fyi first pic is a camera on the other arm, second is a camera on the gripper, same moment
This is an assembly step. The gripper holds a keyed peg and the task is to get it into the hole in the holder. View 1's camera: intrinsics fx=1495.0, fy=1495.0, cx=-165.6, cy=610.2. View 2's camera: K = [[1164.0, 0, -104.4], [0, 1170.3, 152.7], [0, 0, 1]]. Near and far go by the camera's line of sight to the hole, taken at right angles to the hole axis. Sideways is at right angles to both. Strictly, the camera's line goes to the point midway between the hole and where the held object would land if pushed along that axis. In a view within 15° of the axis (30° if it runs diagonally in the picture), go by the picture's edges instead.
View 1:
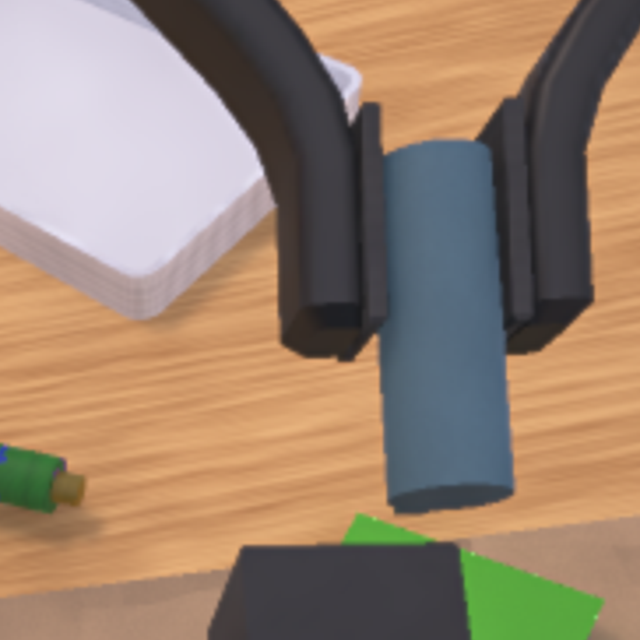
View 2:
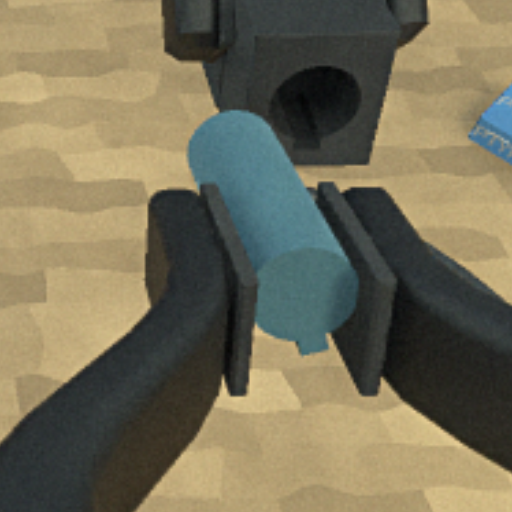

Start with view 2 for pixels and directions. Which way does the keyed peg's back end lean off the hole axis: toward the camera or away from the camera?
toward
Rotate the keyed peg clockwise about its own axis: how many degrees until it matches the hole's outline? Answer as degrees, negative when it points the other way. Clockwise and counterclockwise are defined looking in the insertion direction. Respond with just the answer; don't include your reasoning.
16
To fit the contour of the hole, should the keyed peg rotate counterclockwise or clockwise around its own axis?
clockwise
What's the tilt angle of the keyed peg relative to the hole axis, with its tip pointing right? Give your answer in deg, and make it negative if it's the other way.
-5
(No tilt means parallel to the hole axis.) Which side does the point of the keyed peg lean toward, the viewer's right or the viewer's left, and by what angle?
The viewer's left, 5°
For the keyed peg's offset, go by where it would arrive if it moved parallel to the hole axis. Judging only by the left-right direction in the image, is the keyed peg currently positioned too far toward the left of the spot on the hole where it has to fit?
Yes
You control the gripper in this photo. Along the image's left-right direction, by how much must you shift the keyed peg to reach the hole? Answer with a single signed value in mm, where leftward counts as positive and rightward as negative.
-12.8 mm
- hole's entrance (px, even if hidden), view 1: (322, 587)
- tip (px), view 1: (450, 498)
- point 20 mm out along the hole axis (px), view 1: (305, 410)
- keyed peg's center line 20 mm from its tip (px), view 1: (438, 311)
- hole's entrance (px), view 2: (314, 103)
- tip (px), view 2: (231, 150)
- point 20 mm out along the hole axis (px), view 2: (353, 192)
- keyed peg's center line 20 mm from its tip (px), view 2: (266, 222)
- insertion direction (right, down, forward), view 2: [0.03, -0.61, 0.79]
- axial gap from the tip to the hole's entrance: 9.9 mm
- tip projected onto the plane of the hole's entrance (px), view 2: (218, 109)
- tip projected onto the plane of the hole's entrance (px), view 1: (462, 587)
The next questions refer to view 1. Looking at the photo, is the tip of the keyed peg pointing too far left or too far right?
It's pointing too far left.
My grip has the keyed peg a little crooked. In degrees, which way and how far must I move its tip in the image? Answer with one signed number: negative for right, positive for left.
-3°
